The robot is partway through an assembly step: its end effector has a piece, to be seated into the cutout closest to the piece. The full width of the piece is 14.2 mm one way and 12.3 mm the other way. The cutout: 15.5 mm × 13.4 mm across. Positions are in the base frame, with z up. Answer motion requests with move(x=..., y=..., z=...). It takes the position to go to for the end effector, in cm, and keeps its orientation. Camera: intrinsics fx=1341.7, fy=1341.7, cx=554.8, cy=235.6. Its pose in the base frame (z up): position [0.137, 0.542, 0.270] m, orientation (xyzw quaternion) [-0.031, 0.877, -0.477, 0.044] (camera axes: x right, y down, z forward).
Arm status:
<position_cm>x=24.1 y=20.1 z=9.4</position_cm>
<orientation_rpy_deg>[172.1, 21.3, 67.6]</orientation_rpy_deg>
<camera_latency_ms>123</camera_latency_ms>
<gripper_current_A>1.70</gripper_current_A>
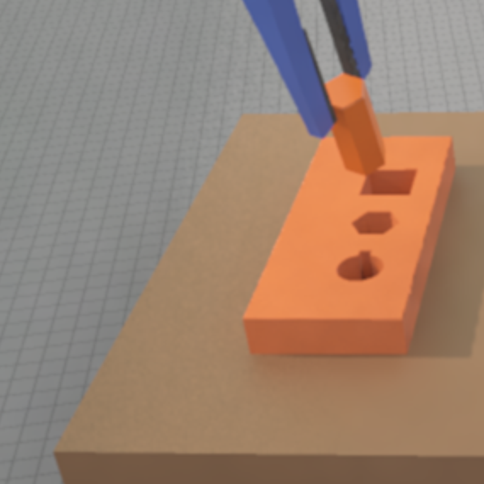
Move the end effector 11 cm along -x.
move(x=13.1, y=20.1, z=9.4)

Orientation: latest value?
[172.1, 21.3, 67.6]

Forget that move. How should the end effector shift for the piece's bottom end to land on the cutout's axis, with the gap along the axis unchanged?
move(x=24.1, y=20.1, z=9.4)
